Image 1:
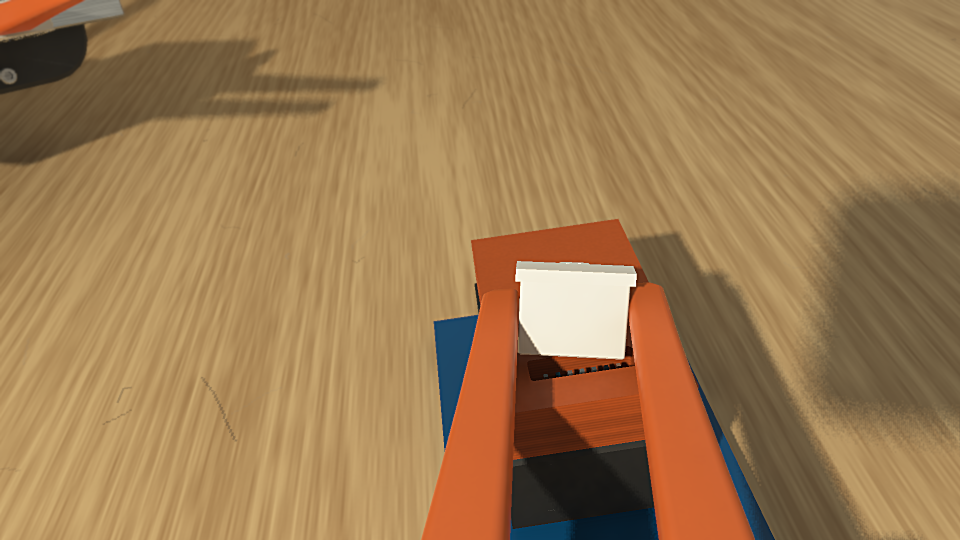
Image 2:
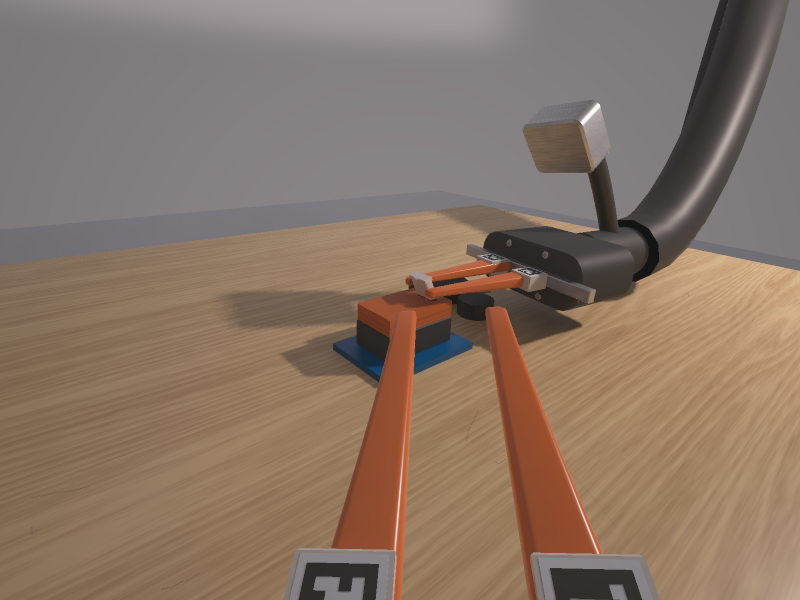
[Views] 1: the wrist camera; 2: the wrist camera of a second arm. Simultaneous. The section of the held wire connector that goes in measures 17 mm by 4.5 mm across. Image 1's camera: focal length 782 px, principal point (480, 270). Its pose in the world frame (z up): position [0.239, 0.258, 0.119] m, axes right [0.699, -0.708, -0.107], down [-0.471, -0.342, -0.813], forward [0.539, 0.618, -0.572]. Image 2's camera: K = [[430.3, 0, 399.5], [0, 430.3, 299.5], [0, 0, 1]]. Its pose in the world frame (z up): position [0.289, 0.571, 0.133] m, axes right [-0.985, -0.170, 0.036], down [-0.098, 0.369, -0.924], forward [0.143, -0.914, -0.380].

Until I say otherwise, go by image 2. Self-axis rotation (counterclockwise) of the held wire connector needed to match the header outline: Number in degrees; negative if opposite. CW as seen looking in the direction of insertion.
10
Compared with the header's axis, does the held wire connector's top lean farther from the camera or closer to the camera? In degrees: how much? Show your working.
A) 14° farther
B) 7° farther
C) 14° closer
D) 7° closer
Leading end at (426, 295)
10 mm back along its center line: (421, 281)
If it were straight, that would be at (427, 280)
The difference has a component of 0.7 px closer to the camera
At about 0.55 px/mm, that's 0.7 / 0.55 = 1.3 mm
Its top leans asin(1.3 / 10) = 7° that way, so its leading end points farther from the camera
Answer: D
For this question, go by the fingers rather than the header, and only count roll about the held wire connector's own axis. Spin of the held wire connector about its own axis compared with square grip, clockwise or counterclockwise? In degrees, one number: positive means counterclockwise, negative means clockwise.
1
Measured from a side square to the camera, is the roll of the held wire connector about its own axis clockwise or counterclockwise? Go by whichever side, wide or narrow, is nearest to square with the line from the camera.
Counterclockwise
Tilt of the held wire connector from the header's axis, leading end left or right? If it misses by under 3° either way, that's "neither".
Right
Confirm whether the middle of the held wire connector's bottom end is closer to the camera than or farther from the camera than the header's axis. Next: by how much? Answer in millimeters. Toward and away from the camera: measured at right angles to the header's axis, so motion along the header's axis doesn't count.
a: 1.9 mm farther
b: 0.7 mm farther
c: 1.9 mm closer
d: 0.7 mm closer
c
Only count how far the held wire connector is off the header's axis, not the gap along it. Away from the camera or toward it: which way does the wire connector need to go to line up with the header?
away
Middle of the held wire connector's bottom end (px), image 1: (570, 352)
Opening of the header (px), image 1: (581, 363)
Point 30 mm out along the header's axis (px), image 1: (574, 203)
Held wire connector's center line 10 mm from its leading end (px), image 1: (573, 293)
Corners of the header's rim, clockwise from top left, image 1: (526, 361), (630, 345), (638, 365), (531, 381)
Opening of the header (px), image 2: (426, 296)
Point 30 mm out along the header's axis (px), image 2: (429, 250)
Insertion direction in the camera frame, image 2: [-0.04, 0.92, 0.38]
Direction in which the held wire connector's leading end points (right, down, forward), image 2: [0.32, 0.83, 0.45]
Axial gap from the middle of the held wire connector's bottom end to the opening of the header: 1.7 mm
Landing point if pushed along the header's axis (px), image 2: (426, 297)
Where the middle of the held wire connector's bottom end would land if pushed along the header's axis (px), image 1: (570, 360)
